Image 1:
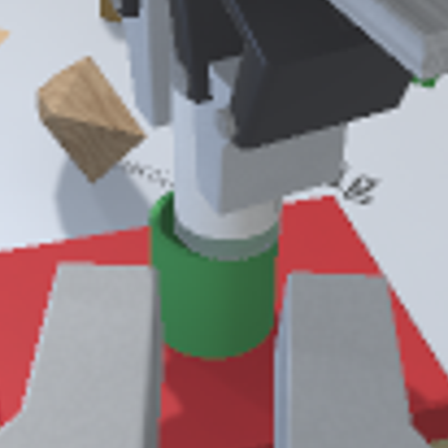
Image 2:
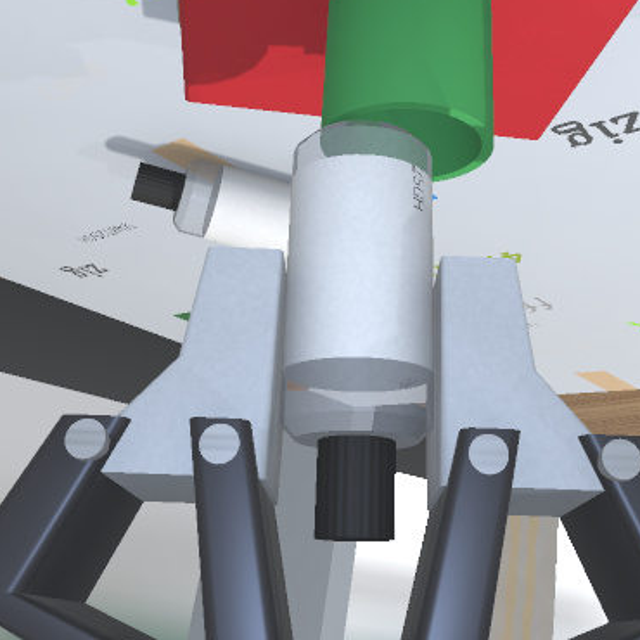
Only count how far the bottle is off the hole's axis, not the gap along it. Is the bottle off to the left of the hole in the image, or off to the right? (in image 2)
It's off to the left.

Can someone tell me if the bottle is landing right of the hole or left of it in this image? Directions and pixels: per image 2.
It's landing left of it.
